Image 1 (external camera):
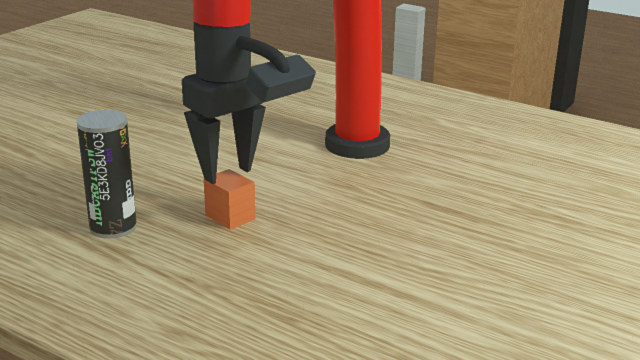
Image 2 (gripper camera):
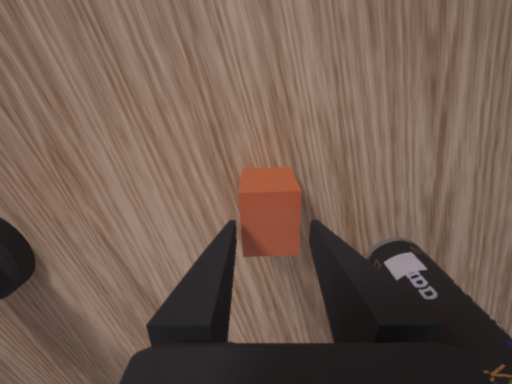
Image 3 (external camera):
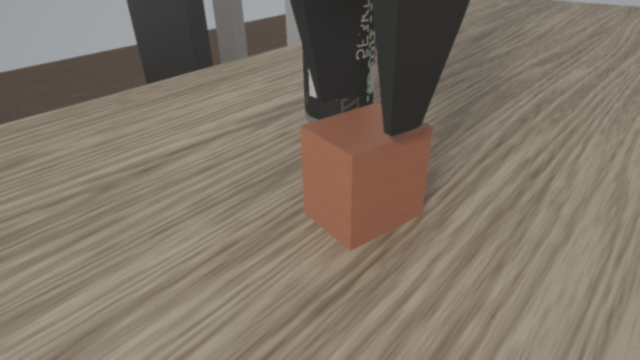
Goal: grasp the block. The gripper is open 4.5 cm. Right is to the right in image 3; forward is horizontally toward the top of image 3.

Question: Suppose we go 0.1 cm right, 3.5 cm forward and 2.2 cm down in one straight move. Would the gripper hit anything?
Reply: Yes.
